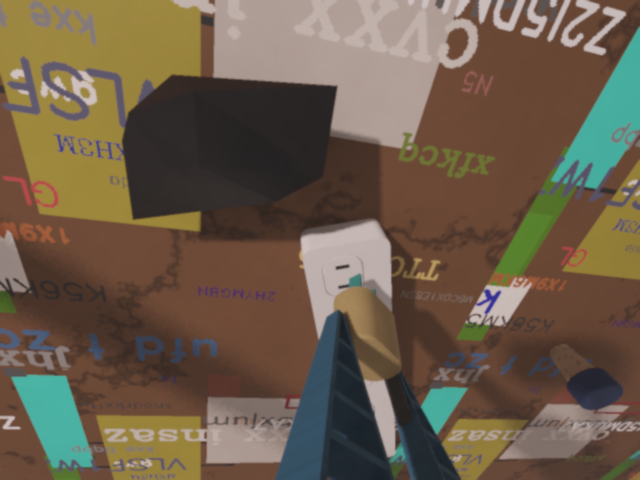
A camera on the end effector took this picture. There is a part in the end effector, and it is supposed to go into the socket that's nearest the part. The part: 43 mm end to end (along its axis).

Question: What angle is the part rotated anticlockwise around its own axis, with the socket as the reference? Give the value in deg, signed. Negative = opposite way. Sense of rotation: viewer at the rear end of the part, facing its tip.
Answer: +31
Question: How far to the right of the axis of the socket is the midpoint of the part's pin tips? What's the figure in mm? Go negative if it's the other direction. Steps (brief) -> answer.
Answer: Tip at [362, 283], socket at [343, 277]
Gap along the axis ≈ 7.2 mm
Pushed straight in, it lands at [359, 275]
Its miss has a component of 15.7 px to the right
Scale that way ≈ 1.95 px/mm
Offset = 15.7 / 1.95 = 8.1 mm
Final answer: +8.1
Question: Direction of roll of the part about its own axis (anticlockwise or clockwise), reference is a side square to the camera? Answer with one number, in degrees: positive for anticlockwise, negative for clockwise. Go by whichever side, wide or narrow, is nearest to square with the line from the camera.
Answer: +31
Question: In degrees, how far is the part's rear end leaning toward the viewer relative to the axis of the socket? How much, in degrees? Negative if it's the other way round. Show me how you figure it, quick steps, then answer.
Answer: Tip at [362, 283]
30 mm back along its center line: [365, 333]
If it were straight, that would be at [377, 329]
The difference has a component of 1.9 px away from the viewer
At about 1.65 px/mm, that's 1.9 / 1.65 = 1.2 mm
Its rear end leans asin(1.2 / 30) = 2° that way, so its tip points toward the viewer
Final answer: -2
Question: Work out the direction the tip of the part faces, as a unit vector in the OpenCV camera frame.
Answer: [0.06, -0.59, 0.81]
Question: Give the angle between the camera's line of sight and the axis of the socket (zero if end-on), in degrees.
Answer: 39
